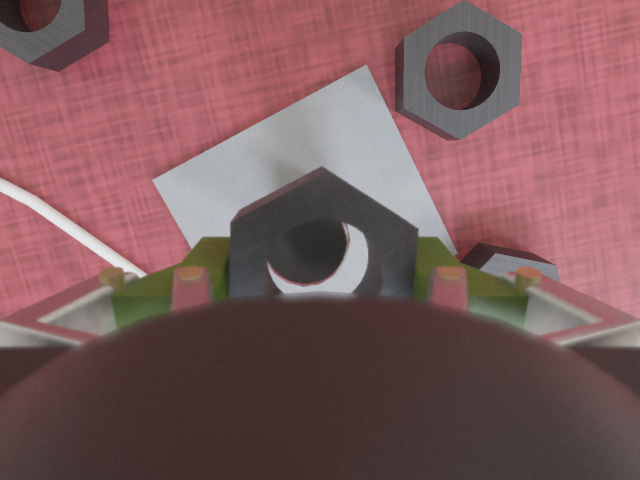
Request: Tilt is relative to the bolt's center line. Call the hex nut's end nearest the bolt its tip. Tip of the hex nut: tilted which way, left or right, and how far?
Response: 3° to the left

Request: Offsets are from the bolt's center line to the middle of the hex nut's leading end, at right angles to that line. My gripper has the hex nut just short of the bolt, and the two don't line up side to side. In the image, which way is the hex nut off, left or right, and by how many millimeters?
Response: Right, 3 mm

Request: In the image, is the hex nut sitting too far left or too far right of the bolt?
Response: Right

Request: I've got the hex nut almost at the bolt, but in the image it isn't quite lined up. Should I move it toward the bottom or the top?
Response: top

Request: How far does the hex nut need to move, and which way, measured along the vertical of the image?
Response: 2 mm toward the top
